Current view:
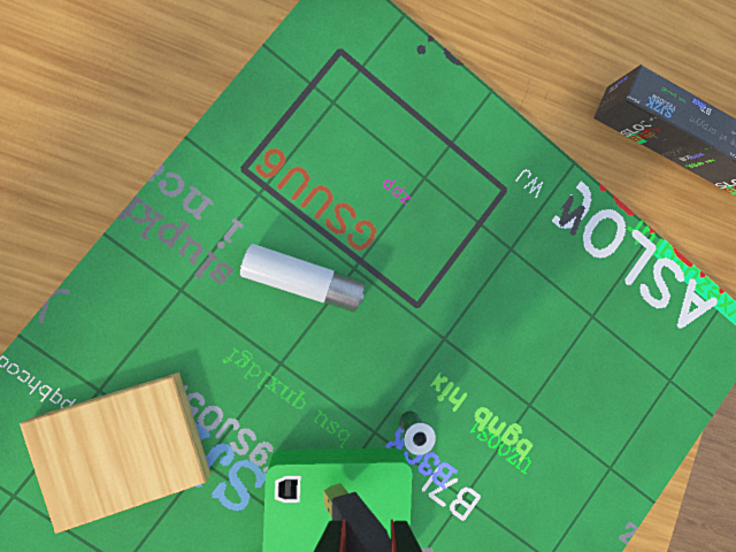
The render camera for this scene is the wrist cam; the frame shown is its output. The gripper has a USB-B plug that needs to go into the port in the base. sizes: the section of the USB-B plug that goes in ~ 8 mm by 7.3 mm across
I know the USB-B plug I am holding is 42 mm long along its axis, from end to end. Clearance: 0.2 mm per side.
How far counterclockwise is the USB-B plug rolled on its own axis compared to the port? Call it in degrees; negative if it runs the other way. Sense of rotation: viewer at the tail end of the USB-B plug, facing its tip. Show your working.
Across its tip, its midline runs from [323, 497] to [340, 492]
Matched to the port, that would run from [323, 497] to [340, 493]
So it's rolled about 2° counterclockwise
=> 2
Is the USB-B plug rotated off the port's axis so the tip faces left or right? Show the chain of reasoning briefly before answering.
Tip at [332, 495]
30 mm back along its center line: [365, 543]
If it were straight, that would be at [334, 549]
The difference has a component of 31.6 px right
At about 3.11 px/mm, that's 31.6 / 3.11 = 10.2 mm
Its tail end leans asin(10.2 / 30) = 20° that way, so its tip points left
=> left
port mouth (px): [287, 489]
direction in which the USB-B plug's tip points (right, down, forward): [-0.45, 0.00, 0.90]
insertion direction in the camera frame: [-0.12, 0.00, 0.99]
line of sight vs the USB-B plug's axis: 36°
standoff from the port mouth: 5.5 mm
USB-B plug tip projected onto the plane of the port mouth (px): [331, 487]
